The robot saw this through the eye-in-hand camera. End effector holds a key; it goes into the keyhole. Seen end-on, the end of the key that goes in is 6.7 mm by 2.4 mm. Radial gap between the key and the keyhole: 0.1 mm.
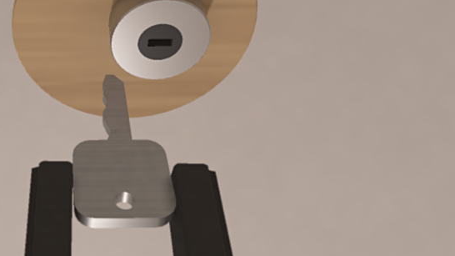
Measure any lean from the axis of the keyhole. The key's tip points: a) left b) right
a
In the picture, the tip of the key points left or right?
left
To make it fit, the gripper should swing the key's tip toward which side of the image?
Right
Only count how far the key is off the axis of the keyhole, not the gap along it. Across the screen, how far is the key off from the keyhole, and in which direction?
14.7 mm to the left
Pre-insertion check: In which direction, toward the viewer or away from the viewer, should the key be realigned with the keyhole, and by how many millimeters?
Away from the viewer, 3.7 mm
